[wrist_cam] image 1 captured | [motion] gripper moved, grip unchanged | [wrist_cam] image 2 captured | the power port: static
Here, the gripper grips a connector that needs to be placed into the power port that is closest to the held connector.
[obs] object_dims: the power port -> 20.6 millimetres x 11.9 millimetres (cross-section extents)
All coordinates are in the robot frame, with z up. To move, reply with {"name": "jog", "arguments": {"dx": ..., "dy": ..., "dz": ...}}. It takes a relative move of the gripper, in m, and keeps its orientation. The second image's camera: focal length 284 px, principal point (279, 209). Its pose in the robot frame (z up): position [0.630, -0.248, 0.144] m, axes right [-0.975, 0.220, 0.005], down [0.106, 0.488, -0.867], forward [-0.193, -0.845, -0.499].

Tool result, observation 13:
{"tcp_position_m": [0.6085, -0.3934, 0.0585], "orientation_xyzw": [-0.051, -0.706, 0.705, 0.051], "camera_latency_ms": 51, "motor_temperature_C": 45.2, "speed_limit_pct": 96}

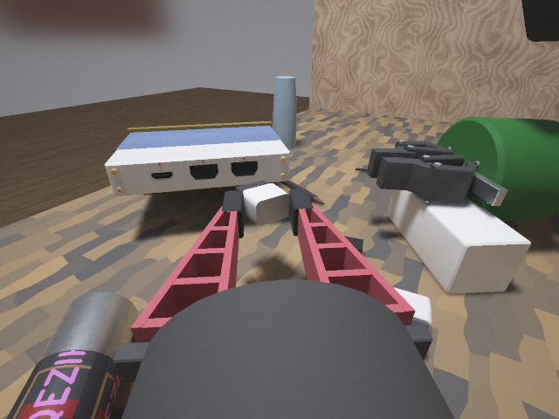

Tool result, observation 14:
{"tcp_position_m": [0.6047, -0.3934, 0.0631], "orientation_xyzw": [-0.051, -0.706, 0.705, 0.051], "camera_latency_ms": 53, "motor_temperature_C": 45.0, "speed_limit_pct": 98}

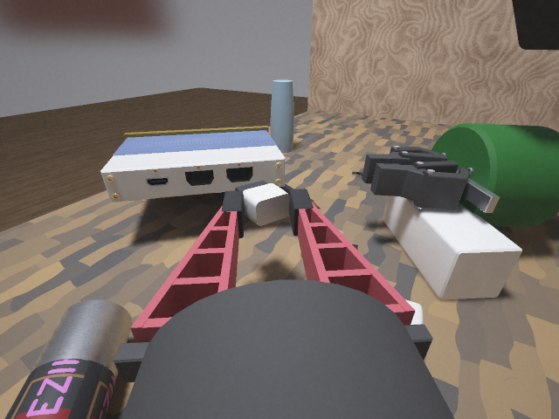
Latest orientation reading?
[-0.051, -0.706, 0.705, 0.051]
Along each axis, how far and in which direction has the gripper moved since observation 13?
[-0.0038, 0.0000, 0.0046]
